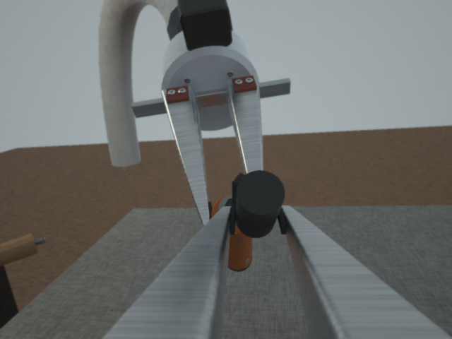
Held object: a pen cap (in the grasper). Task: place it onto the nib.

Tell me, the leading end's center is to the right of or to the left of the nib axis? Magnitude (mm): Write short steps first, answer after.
Leading end at [255, 218], nib at [231, 202]
Gap along the axis ≈ 8.5 mm
Pushed straight on, it lands at [254, 225]
Its miss has a component of 22.6 px to the right
Scale that way ≈ 2.13 px/mm
Offset = 22.6 / 2.13 = 10.6 mm
Answer: Right, 10.6 mm
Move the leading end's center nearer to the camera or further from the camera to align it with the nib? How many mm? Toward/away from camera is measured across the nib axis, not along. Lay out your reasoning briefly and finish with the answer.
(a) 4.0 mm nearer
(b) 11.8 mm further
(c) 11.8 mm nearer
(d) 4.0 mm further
Leading end at [255, 218], nib at [231, 202]
Gap along the axis ≈ 8.5 mm
Pushed straight on, it lands at [254, 225]
Its miss has a component of 23.7 px nearer to the camera
Scale that way ≈ 2.01 px/mm
Offset = 23.7 / 2.01 = 11.8 mm
Answer: b
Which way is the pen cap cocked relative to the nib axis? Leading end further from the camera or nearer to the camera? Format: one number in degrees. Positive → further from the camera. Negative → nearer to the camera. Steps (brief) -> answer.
If it were straight, the pen cap would be seen about 19° from end-on
It's seen about 19° from end-on
Its back end leans 19 - 19 = 0°
Answer: 0
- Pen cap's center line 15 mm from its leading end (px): [257, 206]
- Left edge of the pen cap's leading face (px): [235, 219]
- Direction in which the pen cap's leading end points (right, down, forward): [0.01, 0.46, 0.89]
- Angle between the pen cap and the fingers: 42°
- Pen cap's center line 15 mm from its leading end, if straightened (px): [255, 206]
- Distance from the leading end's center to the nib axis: 15.9 mm
